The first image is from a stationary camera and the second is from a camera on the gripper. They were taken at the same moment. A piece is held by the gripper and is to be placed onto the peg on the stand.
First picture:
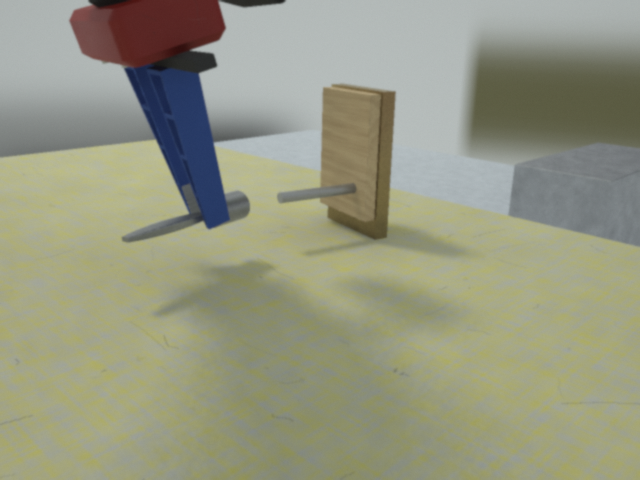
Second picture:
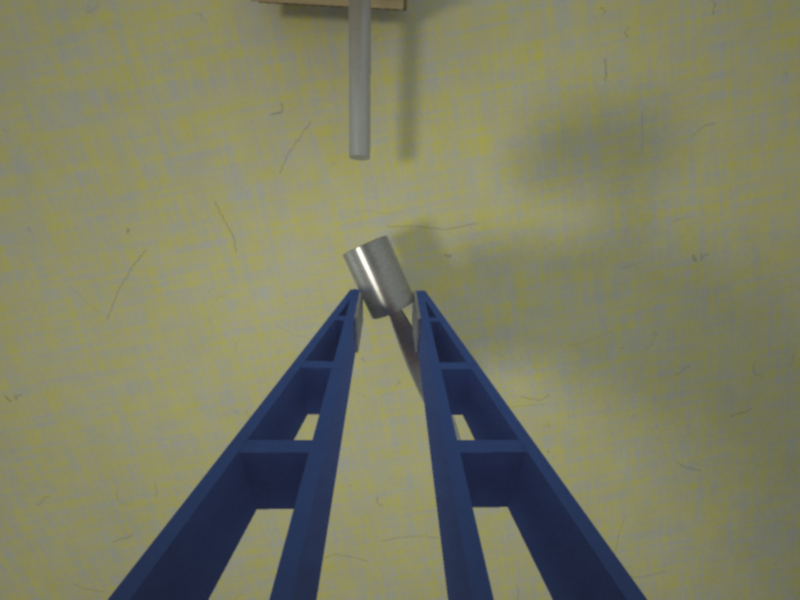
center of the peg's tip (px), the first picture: (279, 197)
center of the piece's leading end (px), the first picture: (239, 204)
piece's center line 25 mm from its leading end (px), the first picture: (210, 213)
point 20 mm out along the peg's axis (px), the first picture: (250, 201)
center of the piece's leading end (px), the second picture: (364, 244)
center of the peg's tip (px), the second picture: (359, 157)
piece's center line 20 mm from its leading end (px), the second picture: (388, 296)
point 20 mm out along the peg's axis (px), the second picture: (359, 219)
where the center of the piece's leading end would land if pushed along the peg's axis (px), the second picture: (364, 158)
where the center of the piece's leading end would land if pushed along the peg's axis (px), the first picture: (281, 198)

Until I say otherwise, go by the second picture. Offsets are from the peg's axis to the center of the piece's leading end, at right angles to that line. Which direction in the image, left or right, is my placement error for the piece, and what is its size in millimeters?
Right, 1.7 mm

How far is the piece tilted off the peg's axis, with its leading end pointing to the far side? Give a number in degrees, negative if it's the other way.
3

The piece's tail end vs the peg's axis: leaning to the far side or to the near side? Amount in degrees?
3 degrees to the near side

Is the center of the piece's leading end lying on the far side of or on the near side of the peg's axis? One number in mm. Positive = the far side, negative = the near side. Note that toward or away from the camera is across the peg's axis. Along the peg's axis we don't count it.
0.1

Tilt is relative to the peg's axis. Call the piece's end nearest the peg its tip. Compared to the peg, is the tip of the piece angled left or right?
Left.

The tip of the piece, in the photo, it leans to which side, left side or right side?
left
